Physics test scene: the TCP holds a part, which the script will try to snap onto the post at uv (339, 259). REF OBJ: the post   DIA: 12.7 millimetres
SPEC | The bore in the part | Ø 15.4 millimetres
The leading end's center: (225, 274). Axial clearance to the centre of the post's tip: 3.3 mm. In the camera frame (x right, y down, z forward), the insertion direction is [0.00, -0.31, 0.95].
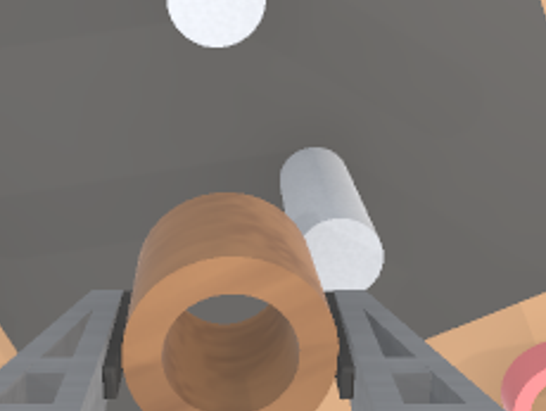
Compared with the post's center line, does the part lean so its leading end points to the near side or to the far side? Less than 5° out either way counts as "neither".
neither
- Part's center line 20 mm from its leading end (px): (230, 352)
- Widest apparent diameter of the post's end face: 89 px
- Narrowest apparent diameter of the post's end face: 79 px
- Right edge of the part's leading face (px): (311, 260)
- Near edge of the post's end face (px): (333, 218)
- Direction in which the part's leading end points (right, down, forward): [-0.04, -0.28, 0.96]
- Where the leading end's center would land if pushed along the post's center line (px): (225, 263)
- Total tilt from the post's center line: 3°
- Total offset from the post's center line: 16 mm
